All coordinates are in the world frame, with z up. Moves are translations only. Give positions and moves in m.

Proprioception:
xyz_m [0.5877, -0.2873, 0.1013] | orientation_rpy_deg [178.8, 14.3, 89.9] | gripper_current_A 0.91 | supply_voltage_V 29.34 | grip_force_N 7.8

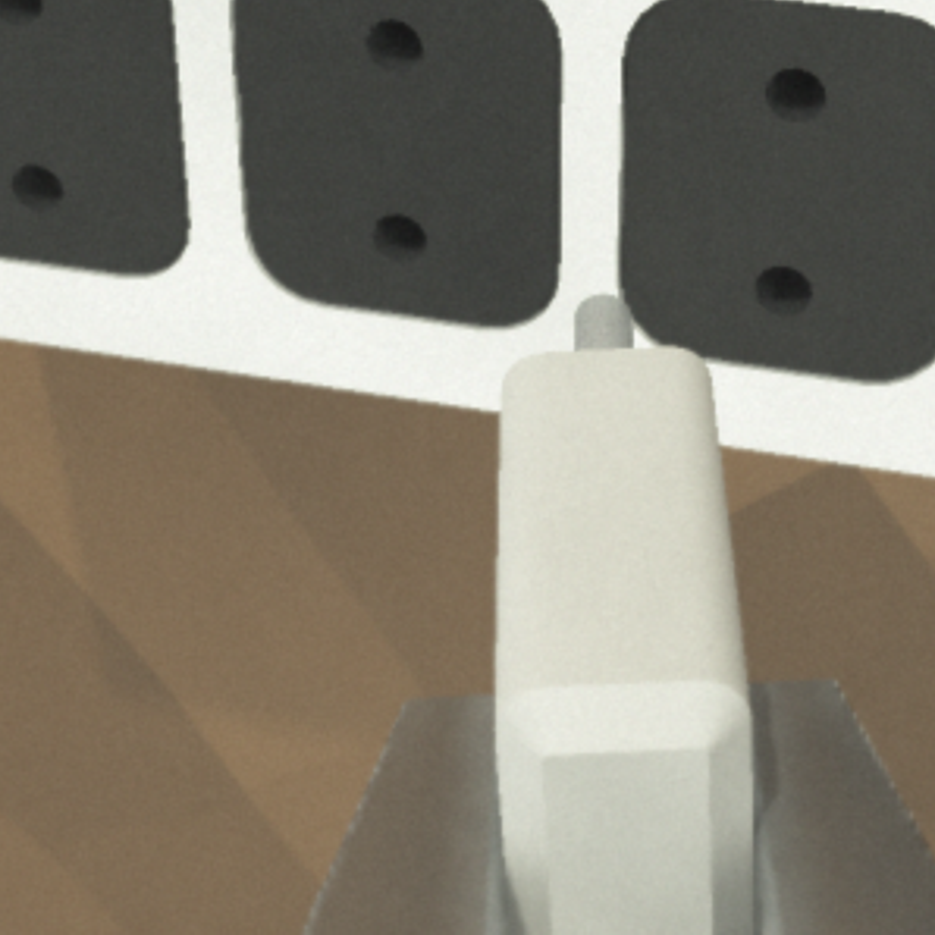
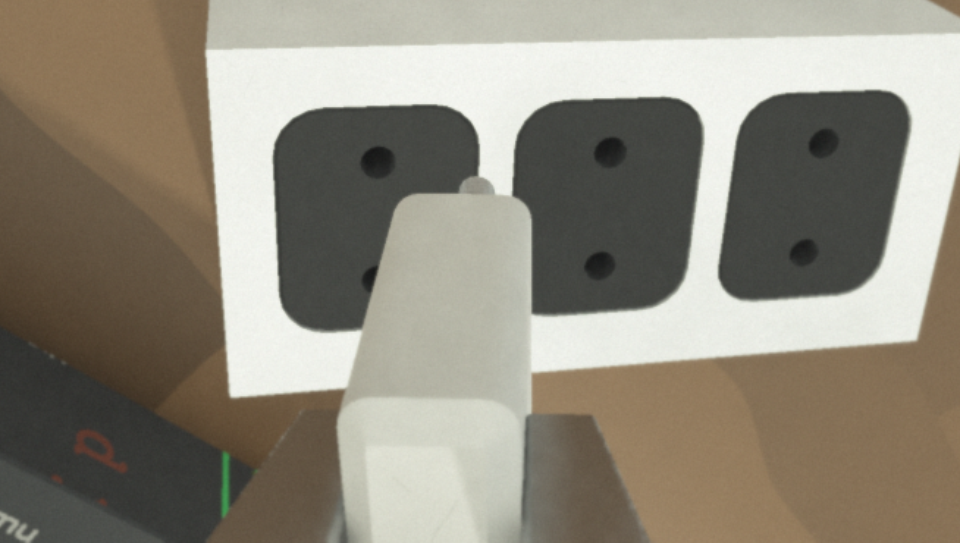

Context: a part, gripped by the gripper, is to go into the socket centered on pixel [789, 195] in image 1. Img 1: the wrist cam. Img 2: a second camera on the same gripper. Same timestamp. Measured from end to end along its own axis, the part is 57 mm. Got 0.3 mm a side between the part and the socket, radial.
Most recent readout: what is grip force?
7.8 N
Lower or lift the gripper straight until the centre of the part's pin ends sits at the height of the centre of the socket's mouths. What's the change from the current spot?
[0.0000, 0.0000, -0.0249]
